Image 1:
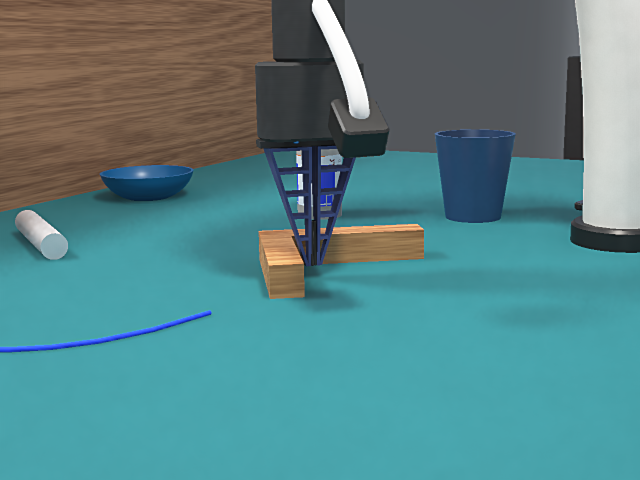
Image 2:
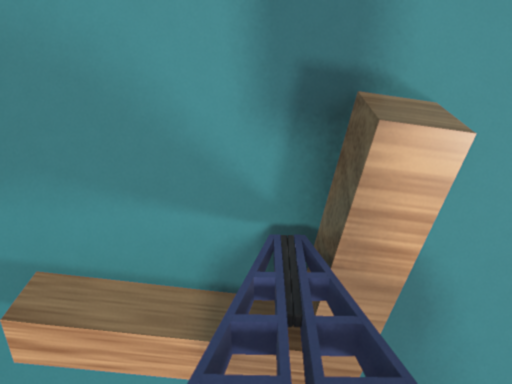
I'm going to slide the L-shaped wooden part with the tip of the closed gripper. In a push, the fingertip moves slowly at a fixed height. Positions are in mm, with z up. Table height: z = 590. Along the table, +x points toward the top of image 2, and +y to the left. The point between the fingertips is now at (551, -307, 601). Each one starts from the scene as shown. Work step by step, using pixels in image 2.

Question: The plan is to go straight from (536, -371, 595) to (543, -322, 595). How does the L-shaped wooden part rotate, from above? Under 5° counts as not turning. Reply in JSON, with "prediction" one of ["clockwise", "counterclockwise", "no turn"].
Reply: Center of mass: (254, 299)
Path: (436, 262) to (321, 248)
Looking along the push, its line passes 24 mm right of the center of mass.
Pushing on the right turns it counterclockwise.
Answer: {"prediction": "counterclockwise"}

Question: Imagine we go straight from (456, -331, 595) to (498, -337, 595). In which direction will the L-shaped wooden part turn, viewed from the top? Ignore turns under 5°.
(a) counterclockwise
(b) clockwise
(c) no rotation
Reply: Center of mass: (254, 299)
Path: (323, 375) to (344, 322)
Looking along the push, its line passes 45 mm right of the center of mass.
Pushing on the right turns it counterclockwise.
Answer: a

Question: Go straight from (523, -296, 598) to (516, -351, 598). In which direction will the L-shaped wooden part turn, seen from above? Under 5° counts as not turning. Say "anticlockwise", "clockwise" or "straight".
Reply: Center of mass: (254, 299)
Path: (258, 287) to (382, 301)
Looking along the push, its line passes 2 mm left of the center of mass.
That leaves almost no lever to turn it.
Answer: straight

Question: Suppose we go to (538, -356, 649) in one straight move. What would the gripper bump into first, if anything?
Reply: Path of the gripper's tip: (286, 240) to (462, 383)
Height above the table: 11 mm to 59 mm
After 4 mm, a finger hits the L-shaped wooden part at (327, 280).
Answer: The L-shaped wooden part

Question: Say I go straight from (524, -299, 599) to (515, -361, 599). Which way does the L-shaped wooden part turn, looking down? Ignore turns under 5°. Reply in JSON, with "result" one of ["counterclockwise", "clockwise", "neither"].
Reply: Center of mass: (254, 299)
Path: (263, 288) to (405, 304)
Looking along the push, its line passes 2 mm left of the center of mass.
That leaves almost no lever to turn it.
Answer: {"result": "neither"}
